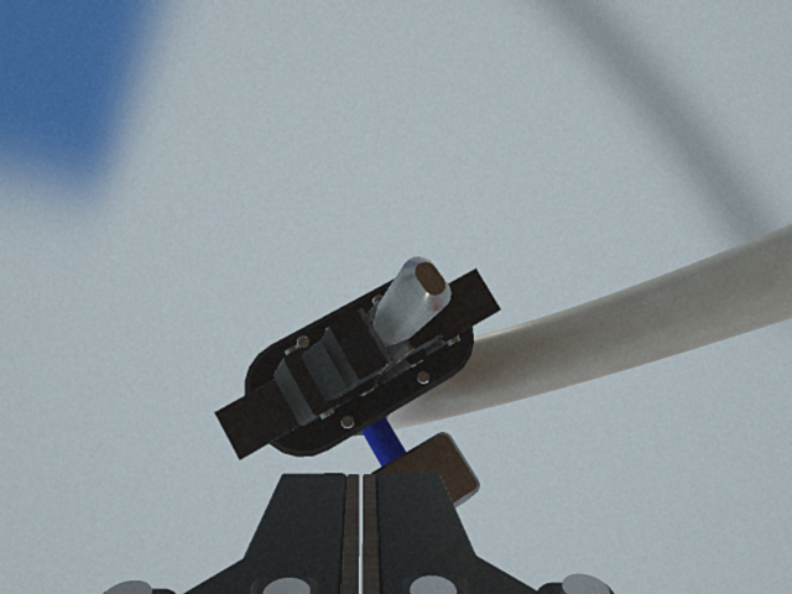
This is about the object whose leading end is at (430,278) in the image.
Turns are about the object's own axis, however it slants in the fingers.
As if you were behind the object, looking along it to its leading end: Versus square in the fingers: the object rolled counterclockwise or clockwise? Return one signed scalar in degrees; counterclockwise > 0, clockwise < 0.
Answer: -6
